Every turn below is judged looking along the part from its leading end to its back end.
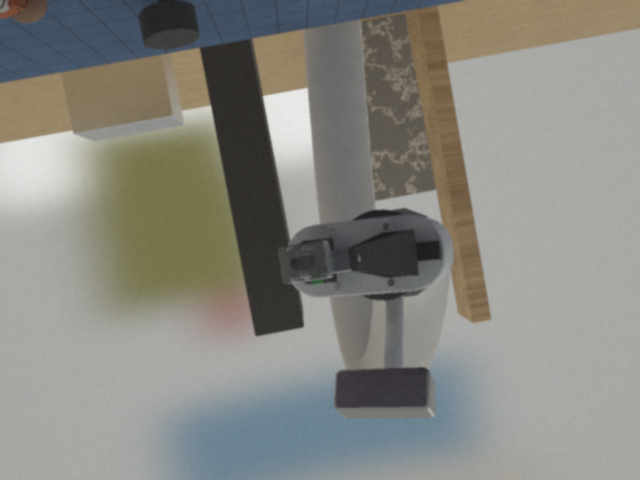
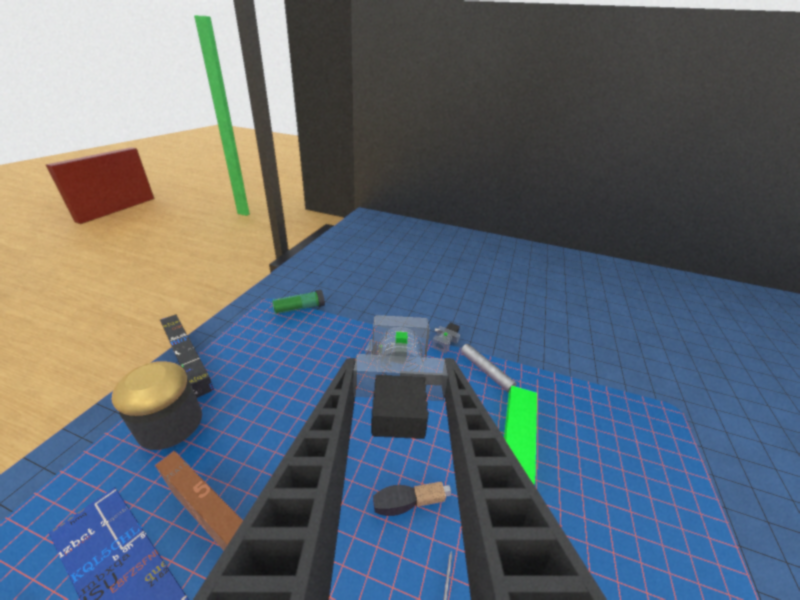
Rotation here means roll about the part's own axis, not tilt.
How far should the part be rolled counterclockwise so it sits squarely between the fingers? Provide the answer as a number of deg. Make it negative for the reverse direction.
-4
